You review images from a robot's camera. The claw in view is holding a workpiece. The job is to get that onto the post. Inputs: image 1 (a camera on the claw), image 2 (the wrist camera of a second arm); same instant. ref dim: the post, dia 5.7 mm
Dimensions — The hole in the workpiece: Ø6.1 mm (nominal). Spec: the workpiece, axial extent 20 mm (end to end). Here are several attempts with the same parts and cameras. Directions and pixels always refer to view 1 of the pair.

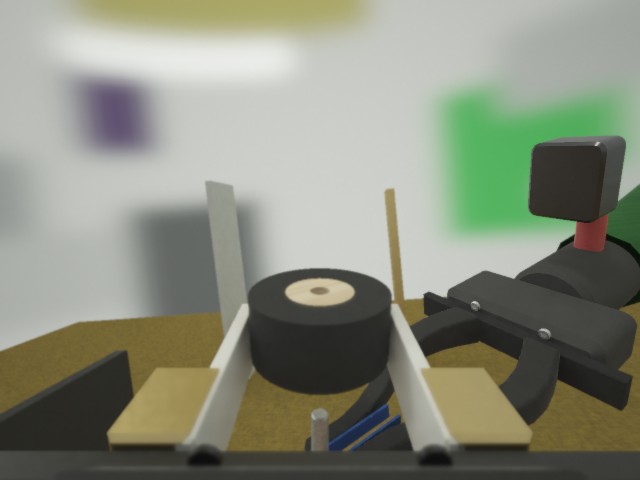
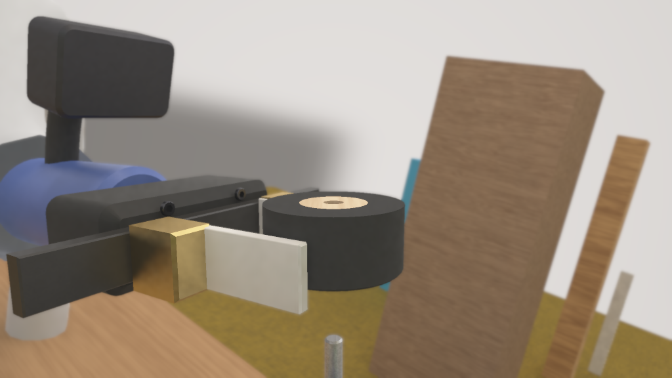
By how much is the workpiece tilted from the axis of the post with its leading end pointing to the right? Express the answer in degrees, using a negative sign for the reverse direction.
0
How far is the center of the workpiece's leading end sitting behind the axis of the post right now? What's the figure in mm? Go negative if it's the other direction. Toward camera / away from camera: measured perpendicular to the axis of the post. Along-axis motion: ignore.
0.0
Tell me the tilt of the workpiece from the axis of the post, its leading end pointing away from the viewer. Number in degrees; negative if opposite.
0
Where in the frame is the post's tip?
[319, 413]
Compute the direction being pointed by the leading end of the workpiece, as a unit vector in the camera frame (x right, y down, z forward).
[0.00, 0.97, 0.24]

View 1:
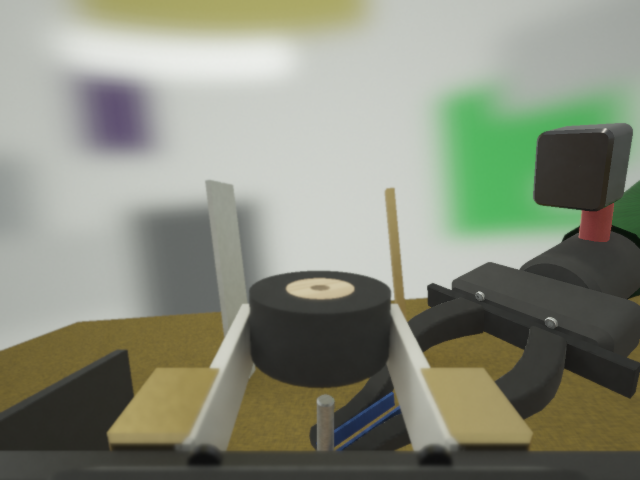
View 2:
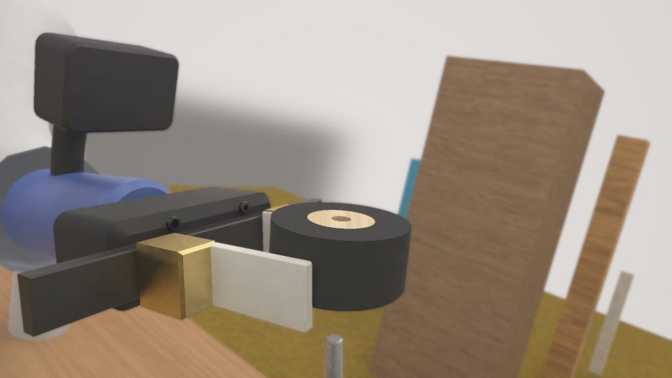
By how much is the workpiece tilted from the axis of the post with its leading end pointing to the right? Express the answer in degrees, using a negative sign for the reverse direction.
0
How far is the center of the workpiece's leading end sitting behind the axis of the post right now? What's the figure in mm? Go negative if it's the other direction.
-0.2
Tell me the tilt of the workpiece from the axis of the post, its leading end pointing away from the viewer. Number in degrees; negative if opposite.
-5
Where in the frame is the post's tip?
[325, 399]
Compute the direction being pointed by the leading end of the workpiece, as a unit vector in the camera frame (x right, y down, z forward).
[-0.01, 0.99, 0.16]
